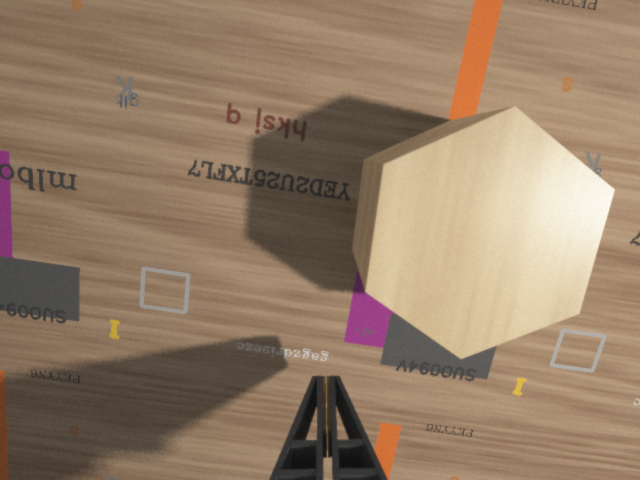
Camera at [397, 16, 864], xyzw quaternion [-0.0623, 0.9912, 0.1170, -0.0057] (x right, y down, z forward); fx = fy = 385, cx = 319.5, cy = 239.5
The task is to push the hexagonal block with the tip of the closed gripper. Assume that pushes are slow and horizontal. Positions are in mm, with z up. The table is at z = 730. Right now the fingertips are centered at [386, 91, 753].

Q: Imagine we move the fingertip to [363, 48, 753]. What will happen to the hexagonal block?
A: It slides along with almost no turn.

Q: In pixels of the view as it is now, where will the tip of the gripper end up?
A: [421, 272]

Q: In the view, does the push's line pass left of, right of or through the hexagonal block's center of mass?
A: Through it

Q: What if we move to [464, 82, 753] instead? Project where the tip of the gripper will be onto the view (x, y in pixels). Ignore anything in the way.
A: [84, 334]

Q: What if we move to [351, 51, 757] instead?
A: [462, 291]

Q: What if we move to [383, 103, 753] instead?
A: [330, 419]

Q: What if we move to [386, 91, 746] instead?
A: [325, 375]
